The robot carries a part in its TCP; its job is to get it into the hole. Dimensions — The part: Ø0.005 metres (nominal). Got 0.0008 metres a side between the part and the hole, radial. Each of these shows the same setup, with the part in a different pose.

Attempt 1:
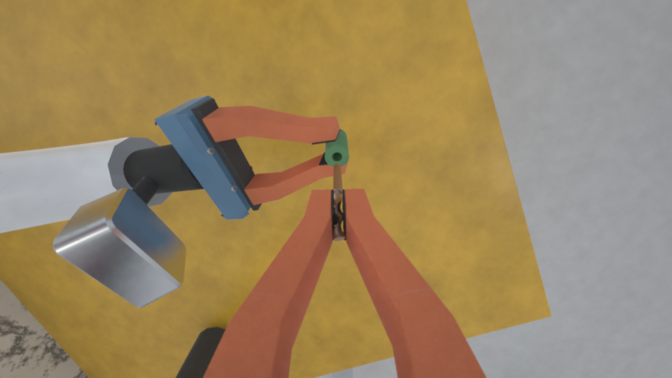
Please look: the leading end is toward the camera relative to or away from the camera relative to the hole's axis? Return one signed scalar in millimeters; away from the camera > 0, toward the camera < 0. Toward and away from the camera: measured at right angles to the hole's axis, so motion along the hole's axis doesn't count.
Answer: 0
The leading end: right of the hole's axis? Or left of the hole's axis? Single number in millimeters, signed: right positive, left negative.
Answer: 0
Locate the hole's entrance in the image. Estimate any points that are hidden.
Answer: (337, 157)
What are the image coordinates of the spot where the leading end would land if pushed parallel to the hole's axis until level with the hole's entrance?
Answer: (337, 157)
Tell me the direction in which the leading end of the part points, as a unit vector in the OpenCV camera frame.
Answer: [-0.01, -0.59, 0.81]

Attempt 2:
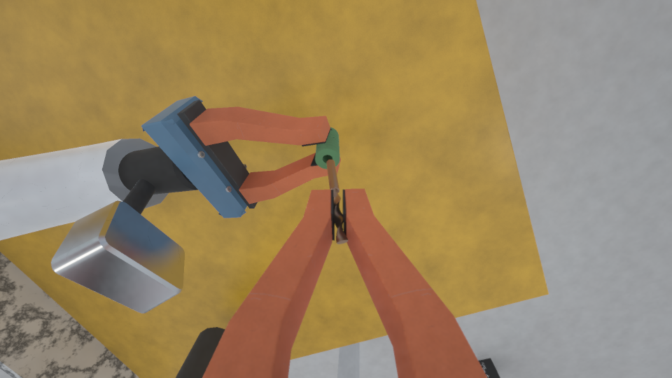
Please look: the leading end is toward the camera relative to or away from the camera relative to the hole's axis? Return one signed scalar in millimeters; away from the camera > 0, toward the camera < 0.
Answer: -4
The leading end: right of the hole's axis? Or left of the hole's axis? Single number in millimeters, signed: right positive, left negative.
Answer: 2
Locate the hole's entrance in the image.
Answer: (327, 159)
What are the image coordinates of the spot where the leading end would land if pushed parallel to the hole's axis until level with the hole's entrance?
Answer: (330, 154)
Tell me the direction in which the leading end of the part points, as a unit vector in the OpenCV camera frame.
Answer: [-0.11, -0.66, 0.75]

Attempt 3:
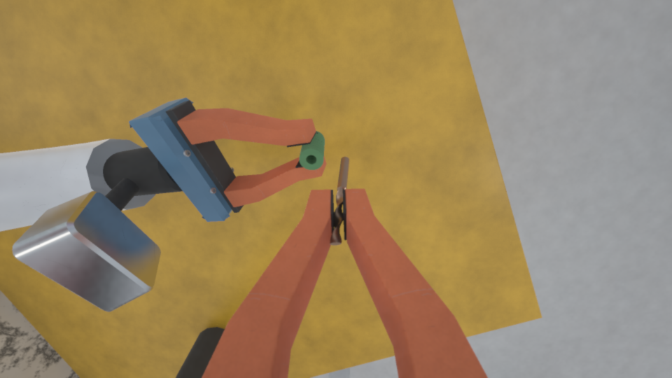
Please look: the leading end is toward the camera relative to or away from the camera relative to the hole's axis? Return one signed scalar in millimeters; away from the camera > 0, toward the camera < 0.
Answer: -8
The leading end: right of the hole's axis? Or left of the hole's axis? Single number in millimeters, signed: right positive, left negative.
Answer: 20
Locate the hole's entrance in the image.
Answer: (311, 159)
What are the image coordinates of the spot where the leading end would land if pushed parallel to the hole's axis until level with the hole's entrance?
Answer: (344, 150)
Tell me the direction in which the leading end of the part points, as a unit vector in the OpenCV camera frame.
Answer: [0.10, -0.70, 0.70]

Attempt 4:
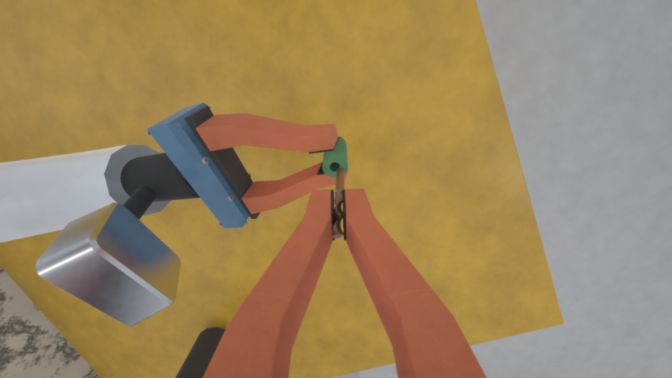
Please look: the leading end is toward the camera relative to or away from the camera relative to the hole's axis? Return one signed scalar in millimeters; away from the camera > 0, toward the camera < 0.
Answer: 1
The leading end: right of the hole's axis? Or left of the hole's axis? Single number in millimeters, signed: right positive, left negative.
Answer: 3
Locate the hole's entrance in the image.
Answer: (335, 167)
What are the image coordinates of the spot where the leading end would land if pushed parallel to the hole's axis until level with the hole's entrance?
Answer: (340, 168)
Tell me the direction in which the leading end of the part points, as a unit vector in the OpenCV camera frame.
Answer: [0.04, -0.53, 0.85]

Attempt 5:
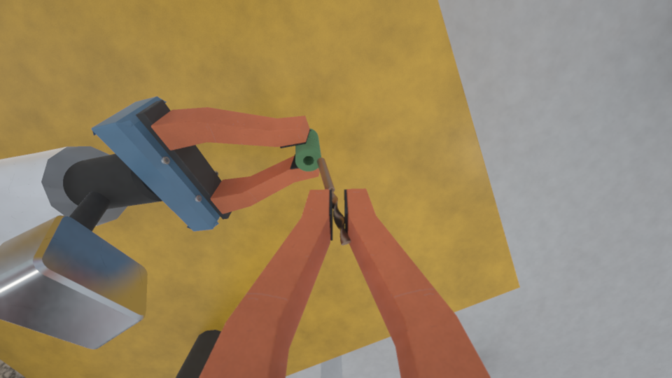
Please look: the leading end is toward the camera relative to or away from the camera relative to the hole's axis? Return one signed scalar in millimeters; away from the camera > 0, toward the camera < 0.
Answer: -2
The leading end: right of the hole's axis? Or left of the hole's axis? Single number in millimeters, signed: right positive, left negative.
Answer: 7
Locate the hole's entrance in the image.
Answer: (308, 160)
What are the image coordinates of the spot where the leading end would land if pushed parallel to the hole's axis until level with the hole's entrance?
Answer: (320, 157)
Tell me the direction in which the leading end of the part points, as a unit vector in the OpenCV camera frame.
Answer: [-0.24, -0.69, 0.69]

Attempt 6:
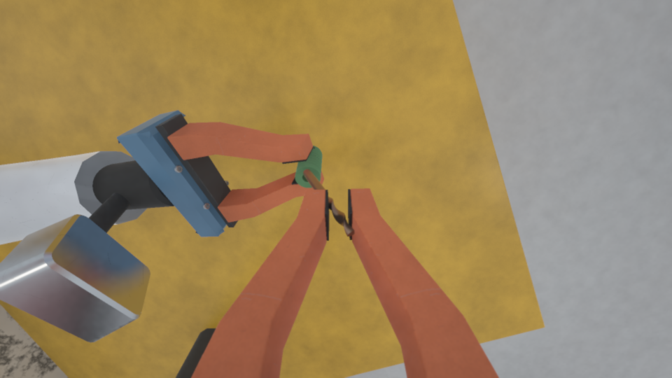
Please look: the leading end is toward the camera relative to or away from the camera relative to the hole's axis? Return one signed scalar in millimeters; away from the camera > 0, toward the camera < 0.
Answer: -4
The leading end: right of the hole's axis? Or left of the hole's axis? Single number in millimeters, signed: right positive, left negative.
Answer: -1
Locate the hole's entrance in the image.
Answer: (307, 177)
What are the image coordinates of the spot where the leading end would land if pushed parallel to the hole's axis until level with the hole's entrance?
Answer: (306, 171)
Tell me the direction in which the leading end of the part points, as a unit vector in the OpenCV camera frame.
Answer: [-0.43, -0.49, 0.76]

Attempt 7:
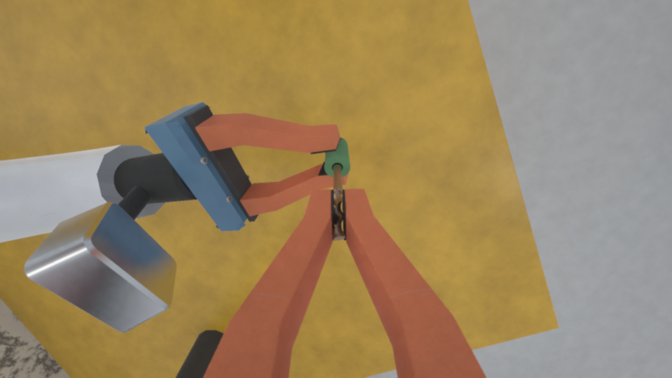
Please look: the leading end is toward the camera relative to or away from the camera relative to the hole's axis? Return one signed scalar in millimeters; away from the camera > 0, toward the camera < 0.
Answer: 0
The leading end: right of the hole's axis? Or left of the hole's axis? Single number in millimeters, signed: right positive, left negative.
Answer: 0
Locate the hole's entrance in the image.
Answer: (337, 167)
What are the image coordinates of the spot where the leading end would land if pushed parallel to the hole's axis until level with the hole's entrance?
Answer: (337, 167)
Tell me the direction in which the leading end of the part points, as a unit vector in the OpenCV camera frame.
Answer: [-0.01, -0.58, 0.82]

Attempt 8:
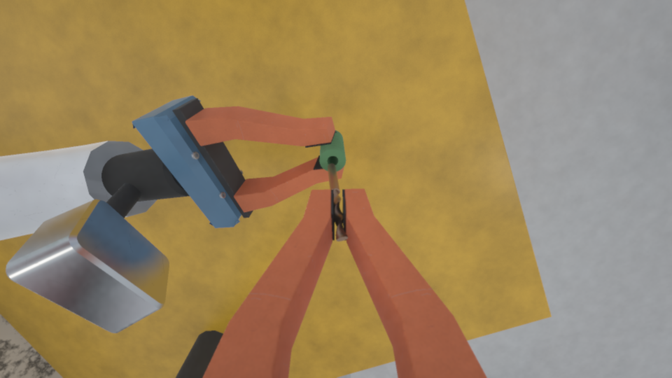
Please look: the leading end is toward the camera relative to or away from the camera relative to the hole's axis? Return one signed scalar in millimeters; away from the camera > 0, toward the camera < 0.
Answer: 4
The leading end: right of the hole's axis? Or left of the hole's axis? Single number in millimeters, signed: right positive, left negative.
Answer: -1
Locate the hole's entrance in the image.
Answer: (332, 161)
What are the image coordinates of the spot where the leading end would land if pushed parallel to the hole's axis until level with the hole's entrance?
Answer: (331, 166)
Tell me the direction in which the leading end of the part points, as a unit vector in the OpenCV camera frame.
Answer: [-0.10, -0.59, 0.80]
